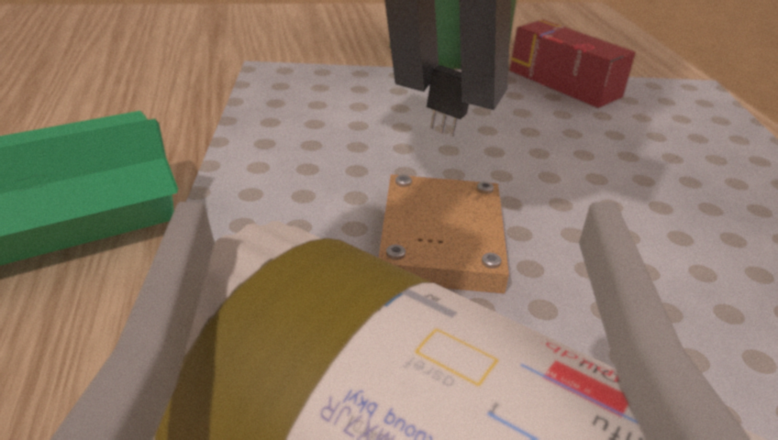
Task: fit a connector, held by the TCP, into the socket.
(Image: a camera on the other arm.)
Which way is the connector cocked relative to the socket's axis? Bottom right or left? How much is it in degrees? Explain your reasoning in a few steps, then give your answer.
Bottom at [442, 131]
10 mm back along its center line: [448, 101]
If it were straight, that would be at [445, 101]
The difference has a component of 2.4 px right
At about 3.41 px/mm, that's 2.4 / 3.41 = 0.7 mm
Its upper end leans asin(0.7 / 10) = 4° that way, so its bottom points left
Final answer: 4° left
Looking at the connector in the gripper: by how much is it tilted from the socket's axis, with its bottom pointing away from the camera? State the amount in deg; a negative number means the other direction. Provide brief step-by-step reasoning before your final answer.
Bottom at [442, 131]
10 mm back along its center line: [448, 101]
If it were straight, that would be at [445, 101]
The difference has a component of 0.2 px toward the camera
At about 1.45 px/mm, that's 0.2 / 1.45 = 0.1 mm
Its upper end leans asin(0.1 / 10) = 1° that way, so its bottom points away from the camera
Final answer: 1
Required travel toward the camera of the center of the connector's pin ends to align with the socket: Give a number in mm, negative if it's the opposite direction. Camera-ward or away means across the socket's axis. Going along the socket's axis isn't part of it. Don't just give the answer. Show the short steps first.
Bottom at [442, 131], socket at [430, 240]
Gap along the axis ≈ 42.6 mm
Pushed straight in, it lands at [429, 243]
Its miss has a component of 2.6 px toward the camera
Scale that way ≈ 1.76 px/mm
Offset = 2.6 / 1.76 = 1.5 mm
Final answer: -1.5
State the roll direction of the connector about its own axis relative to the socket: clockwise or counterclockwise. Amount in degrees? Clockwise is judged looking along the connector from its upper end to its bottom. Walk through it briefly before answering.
Across its bottom, its midline runs from [430, 127] to [454, 136]
Matched to the socket, that would run from [428, 129] to [455, 133]
So it's rolled about 25° clockwise
Final answer: 25° clockwise
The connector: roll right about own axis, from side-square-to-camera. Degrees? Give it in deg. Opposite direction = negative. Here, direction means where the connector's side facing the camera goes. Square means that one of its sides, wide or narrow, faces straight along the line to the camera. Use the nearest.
-20
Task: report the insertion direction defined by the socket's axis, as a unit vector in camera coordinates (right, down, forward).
[-0.05, 0.81, 0.58]
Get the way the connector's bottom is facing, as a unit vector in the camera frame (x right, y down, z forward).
[-0.12, 0.80, 0.59]
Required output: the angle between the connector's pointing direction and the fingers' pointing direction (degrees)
19
